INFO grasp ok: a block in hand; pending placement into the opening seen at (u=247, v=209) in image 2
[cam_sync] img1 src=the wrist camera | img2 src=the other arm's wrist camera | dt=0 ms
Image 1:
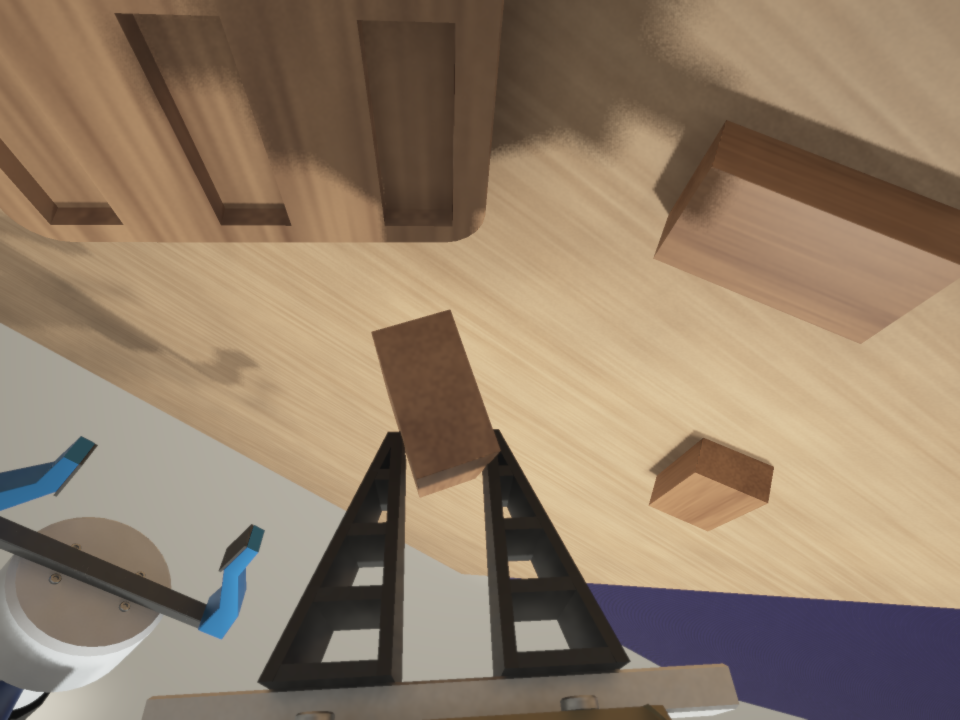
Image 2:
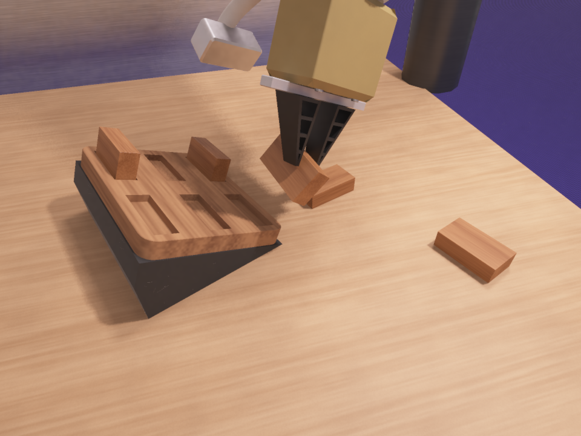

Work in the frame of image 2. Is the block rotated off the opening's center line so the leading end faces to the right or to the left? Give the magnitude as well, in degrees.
Left, 21°
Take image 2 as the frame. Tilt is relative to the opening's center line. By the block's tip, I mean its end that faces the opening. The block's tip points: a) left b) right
a
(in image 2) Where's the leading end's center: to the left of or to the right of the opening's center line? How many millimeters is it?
Right, 16.4 mm
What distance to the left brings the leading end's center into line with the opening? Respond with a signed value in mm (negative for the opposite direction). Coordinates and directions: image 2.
16.4
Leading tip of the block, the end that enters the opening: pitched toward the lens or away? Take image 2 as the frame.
Toward the lens
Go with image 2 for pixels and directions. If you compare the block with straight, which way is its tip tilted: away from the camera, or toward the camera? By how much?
Toward the camera, 3 degrees
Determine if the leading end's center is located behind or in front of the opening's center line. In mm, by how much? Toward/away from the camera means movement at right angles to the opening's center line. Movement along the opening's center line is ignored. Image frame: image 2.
In front, 18.4 mm
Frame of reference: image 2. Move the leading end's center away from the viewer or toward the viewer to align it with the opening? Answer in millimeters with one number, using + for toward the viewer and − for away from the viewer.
-18.4
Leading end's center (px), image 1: (413, 360)
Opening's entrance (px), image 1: (413, 142)
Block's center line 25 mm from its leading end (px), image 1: (451, 476)
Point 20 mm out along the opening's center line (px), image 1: (412, 217)
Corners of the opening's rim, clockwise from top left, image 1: (356, 20), (455, 22), (452, 226), (384, 226)
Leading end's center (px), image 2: (281, 181)
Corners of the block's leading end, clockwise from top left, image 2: (259, 158), (271, 164), (304, 206), (292, 201)
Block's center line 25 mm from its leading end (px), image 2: (305, 154)
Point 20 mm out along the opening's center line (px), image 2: (255, 185)
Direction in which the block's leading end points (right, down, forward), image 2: [-0.65, 0.70, 0.30]
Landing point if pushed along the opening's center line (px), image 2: (265, 226)
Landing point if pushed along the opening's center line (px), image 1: (415, 228)
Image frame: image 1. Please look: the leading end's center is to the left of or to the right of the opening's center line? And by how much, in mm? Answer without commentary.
Right, 0.7 mm
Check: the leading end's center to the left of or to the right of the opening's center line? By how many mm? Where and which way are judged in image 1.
Right, 0.7 mm
